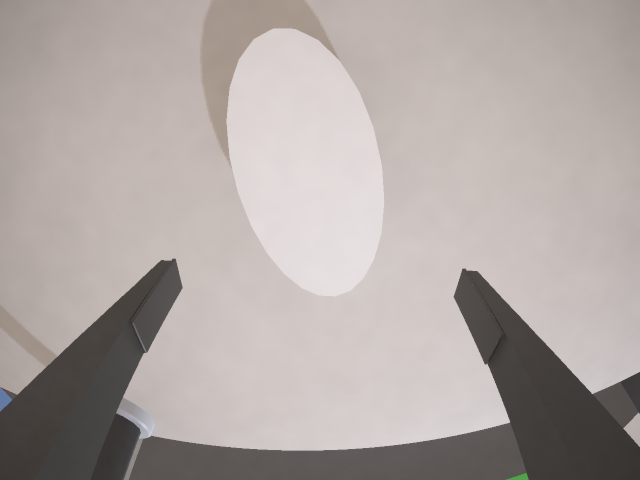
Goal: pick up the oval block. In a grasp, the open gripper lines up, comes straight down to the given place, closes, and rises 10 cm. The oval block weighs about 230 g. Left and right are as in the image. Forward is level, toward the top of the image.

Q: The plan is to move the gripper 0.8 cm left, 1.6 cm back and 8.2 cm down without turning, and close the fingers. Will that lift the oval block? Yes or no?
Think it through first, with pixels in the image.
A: Open fingertips: (226, 216) and (390, 221)
Their height above the table: 1.7 cm
Way in: clear.
The fingers overlap it by 1.1 cm from their tips.
Width at the pads: 7.2 cm
Once gripped, the pads press on it about 10° from head-on.
Weight: about 230 g
Center of mass: (309, 170), 2.8 cm horizontally from the middle of where it's gripped
The pads can hold that.
Answer: Yes

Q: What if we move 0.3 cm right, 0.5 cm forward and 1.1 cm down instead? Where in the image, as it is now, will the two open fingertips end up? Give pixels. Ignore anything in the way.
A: (196, 245) and (458, 254)

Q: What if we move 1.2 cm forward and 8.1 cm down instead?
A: (233, 169) and (409, 175)

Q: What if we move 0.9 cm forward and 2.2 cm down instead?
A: (196, 222) and (443, 231)

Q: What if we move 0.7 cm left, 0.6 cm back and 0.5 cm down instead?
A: (170, 278) and (431, 288)
